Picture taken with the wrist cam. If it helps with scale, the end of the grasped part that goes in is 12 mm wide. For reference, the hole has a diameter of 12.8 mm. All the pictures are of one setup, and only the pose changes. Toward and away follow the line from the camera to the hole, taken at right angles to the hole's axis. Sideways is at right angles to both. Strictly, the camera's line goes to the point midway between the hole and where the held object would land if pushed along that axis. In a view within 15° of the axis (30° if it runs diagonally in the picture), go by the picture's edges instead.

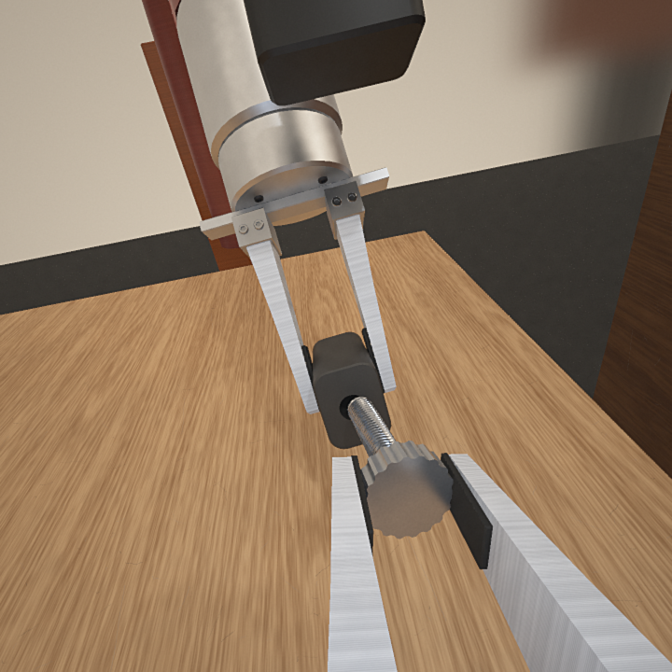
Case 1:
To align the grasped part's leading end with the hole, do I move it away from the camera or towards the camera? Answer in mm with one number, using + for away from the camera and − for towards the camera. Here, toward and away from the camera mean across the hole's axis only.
-0.9
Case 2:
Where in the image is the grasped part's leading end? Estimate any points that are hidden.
(359, 408)
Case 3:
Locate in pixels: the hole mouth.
(353, 407)
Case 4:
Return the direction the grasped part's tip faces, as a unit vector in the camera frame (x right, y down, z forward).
[-0.18, -0.25, 0.95]

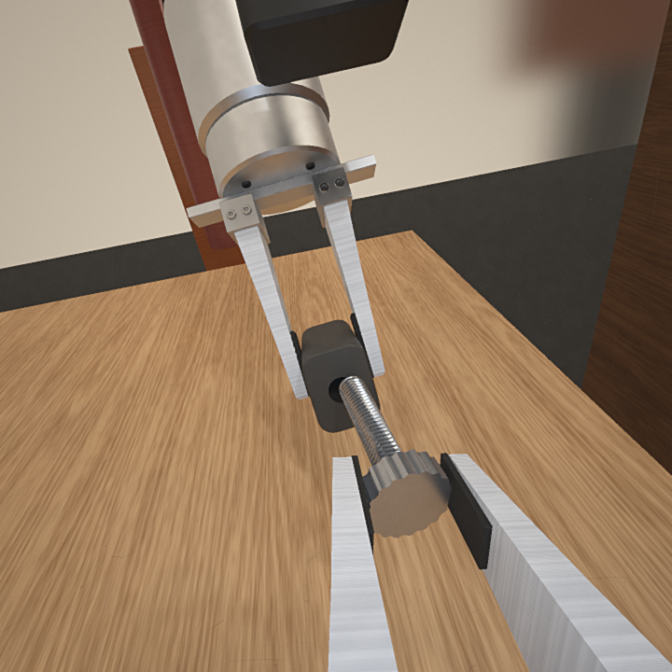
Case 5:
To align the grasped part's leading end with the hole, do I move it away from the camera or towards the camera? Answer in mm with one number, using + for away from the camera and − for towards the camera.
2.3
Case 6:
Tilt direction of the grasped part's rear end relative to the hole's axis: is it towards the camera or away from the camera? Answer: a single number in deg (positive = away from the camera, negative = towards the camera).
16
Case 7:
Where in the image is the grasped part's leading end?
(351, 386)
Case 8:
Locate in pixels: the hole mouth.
(342, 390)
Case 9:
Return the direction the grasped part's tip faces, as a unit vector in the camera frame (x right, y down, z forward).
[-0.25, -0.46, 0.85]

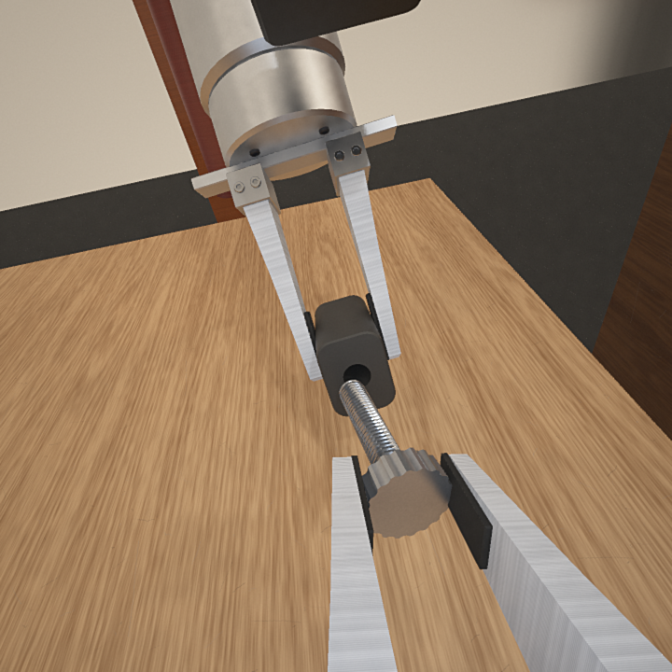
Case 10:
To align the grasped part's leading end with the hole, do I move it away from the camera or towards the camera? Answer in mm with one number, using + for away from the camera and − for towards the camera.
-4.3
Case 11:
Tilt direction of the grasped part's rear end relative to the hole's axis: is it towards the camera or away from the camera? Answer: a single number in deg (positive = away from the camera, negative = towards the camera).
6
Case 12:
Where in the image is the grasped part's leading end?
(351, 390)
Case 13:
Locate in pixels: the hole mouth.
(357, 376)
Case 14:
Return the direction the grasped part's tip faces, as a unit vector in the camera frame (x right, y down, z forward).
[-0.24, -0.42, 0.87]

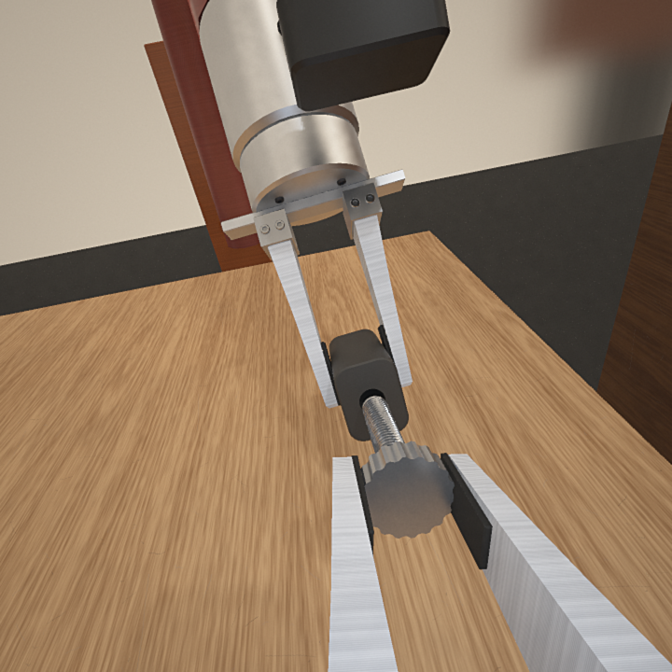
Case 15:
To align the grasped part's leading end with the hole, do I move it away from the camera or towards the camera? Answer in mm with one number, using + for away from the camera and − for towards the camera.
0.0
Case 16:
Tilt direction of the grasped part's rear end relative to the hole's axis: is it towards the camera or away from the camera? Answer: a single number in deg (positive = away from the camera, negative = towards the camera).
0
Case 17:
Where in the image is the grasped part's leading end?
(374, 407)
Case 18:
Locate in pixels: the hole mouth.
(372, 401)
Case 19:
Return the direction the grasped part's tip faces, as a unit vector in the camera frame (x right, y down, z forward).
[-0.06, -0.25, 0.97]
